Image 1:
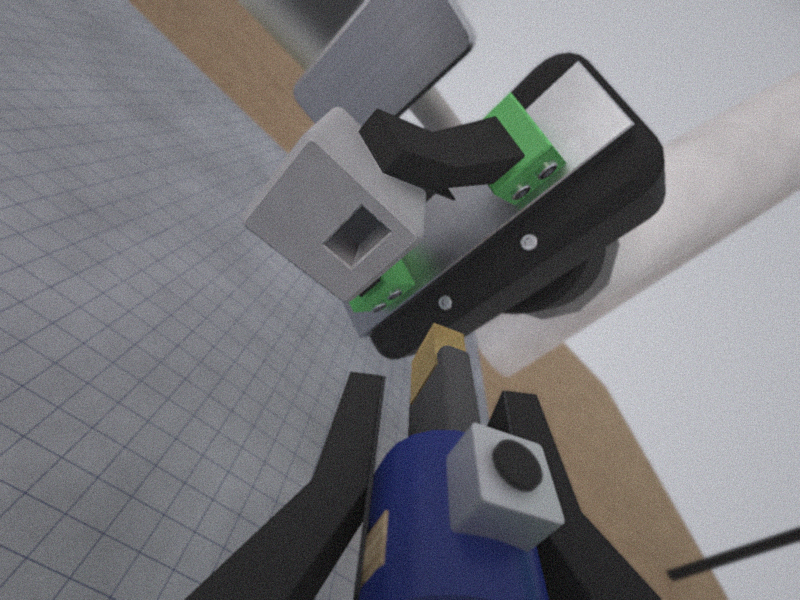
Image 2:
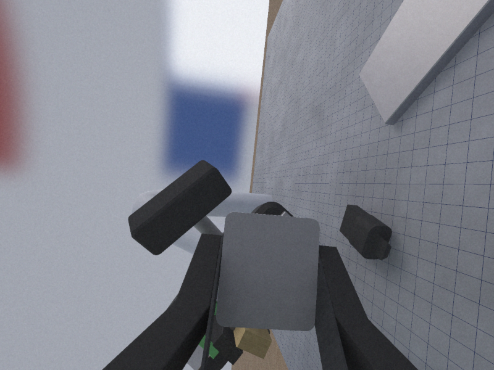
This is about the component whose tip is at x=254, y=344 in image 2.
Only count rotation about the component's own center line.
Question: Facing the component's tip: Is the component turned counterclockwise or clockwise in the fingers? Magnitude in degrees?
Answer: 15.9° counterclockwise
